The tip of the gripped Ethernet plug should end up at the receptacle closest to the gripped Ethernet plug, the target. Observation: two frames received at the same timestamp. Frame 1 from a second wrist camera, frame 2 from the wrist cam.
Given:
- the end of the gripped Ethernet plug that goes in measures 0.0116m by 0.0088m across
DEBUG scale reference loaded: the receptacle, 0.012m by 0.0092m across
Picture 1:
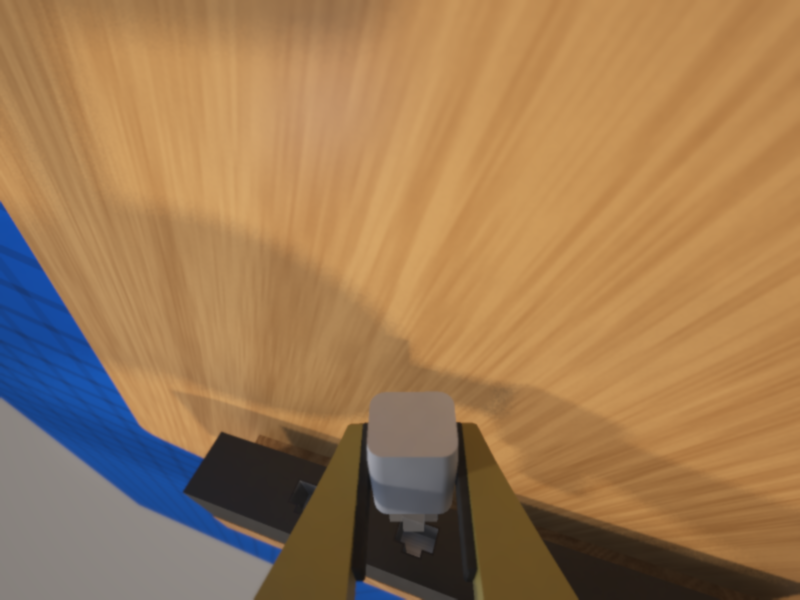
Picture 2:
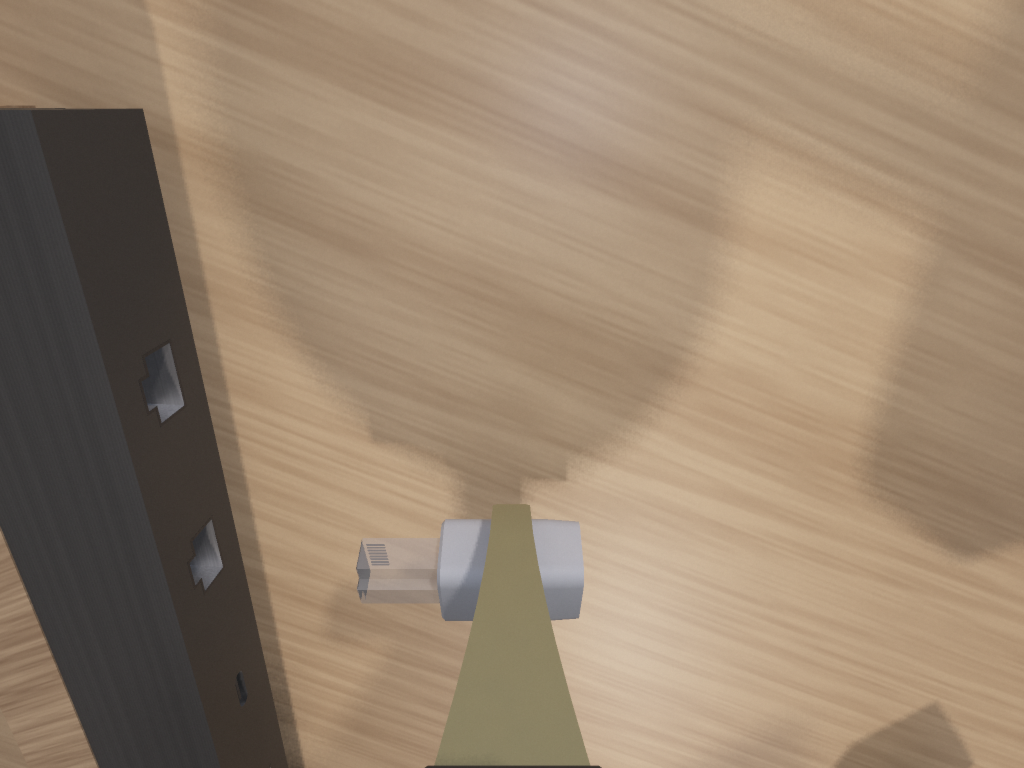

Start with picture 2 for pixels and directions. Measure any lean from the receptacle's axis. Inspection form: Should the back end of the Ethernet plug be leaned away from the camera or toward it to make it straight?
The back end should be leaned 4° toward the camera.

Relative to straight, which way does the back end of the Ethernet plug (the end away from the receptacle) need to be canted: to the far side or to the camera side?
Camera side

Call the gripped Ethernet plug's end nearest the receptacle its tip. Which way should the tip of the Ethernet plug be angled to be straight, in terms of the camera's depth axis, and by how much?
Away from the camera, 4°

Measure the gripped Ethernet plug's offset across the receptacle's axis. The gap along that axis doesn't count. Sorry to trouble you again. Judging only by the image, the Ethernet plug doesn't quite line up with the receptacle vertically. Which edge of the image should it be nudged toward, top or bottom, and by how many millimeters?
Top, 1.0 mm

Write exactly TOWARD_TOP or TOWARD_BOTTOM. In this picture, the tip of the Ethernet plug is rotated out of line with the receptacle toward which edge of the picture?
TOWARD_BOTTOM

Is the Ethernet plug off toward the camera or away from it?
toward
